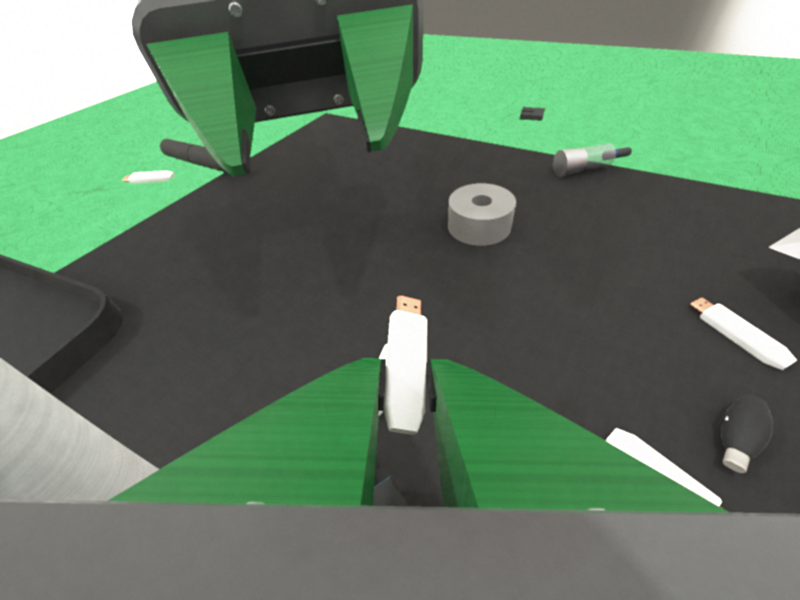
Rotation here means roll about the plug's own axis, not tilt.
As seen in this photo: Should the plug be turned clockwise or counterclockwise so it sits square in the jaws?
Counterclockwise

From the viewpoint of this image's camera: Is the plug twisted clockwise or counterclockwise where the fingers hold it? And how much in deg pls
Clockwise, 17°

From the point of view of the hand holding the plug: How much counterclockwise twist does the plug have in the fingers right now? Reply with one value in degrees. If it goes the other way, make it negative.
-17

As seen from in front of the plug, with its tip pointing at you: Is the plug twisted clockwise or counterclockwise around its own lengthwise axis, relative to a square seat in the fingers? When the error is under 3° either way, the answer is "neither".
Counterclockwise
